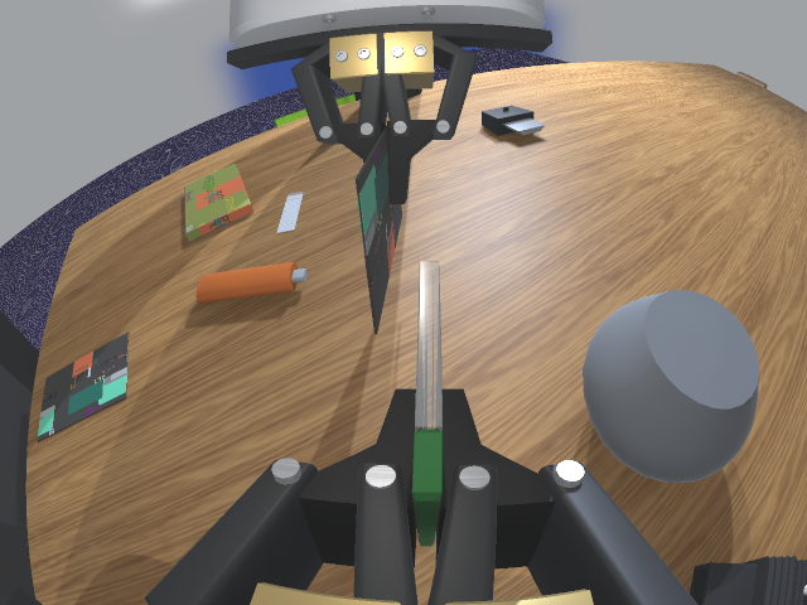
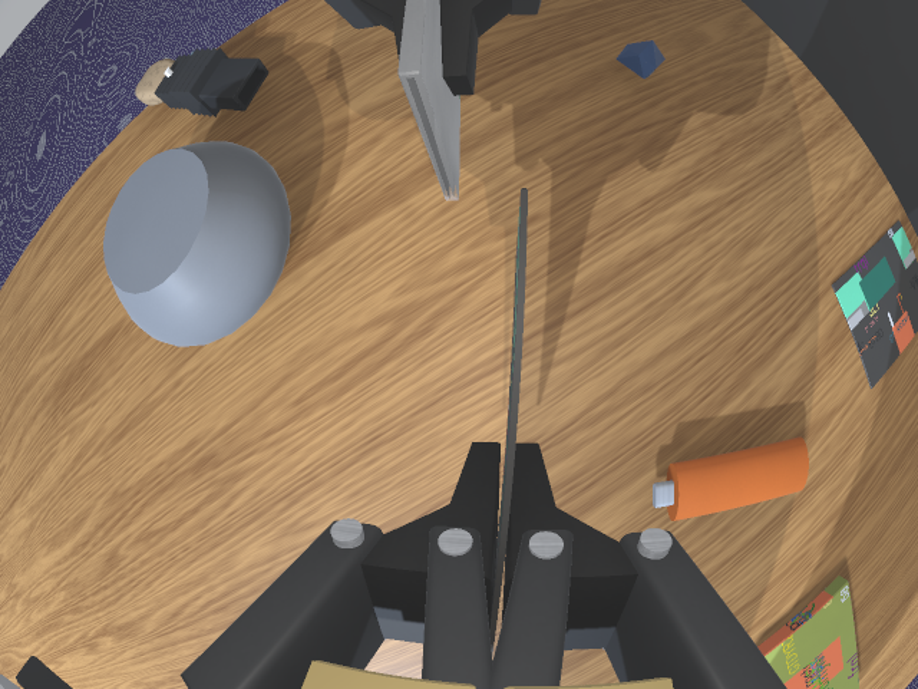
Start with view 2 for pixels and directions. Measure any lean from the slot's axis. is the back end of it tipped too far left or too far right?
left

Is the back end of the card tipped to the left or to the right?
left

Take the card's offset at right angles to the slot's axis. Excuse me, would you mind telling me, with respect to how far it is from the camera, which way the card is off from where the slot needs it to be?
Too near the camera

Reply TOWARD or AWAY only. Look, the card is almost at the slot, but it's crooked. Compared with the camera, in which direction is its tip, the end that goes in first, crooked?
TOWARD

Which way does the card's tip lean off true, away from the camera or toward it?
Toward

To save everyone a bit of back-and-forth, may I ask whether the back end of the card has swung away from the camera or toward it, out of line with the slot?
Away

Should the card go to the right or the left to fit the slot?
It should go to the left.
